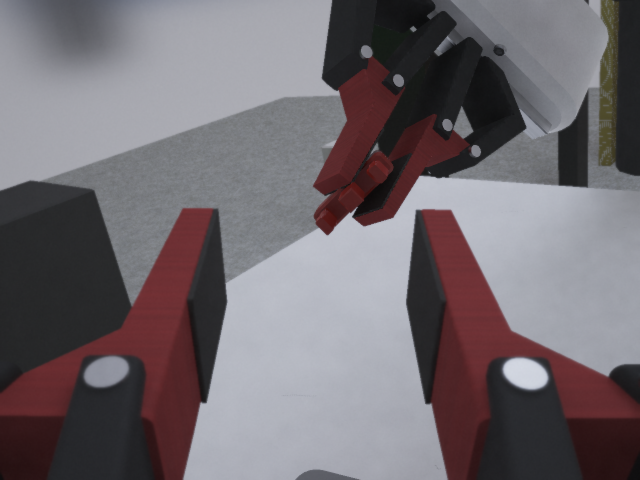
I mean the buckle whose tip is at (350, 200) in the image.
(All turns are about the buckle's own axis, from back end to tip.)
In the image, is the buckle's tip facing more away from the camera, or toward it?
toward
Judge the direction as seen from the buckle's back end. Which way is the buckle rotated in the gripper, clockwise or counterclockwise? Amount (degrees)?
counterclockwise, 5.0°
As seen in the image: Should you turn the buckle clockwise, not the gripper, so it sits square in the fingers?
no
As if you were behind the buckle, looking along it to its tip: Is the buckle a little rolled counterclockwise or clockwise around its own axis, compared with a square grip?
counterclockwise
